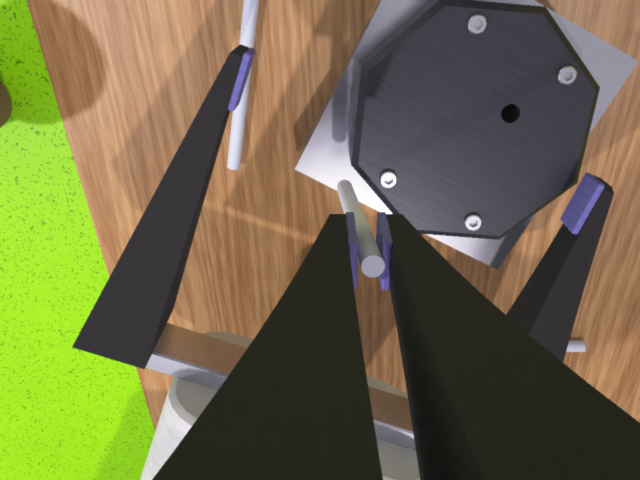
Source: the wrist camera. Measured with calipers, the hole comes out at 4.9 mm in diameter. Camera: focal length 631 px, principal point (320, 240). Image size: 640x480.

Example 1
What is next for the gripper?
Swing the gripped piece's tail end 3° to the left and 3° toward the bottom of the picture, pivoting on its leading end. Shift the gripped piece 42.5 mm to the right and 18.8 mm toward the top of the picture. Then guide it straight in.
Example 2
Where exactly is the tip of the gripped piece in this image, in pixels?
(344, 187)
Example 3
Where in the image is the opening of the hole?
(510, 113)
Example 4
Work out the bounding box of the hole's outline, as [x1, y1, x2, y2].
[501, 103, 520, 122]
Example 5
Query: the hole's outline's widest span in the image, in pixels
20
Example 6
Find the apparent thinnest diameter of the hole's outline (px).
18
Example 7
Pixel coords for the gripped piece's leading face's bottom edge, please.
(344, 195)
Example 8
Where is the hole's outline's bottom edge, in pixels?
(509, 122)
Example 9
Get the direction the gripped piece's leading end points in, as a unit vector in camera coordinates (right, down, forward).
[-0.05, -0.32, 0.95]
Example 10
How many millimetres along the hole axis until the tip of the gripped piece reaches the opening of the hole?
3.0 mm
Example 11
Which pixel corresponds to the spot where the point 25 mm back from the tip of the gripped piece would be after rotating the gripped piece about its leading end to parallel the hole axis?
(348, 219)
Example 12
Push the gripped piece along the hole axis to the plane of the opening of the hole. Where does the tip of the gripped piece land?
(344, 184)
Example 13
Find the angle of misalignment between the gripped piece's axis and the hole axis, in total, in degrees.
4
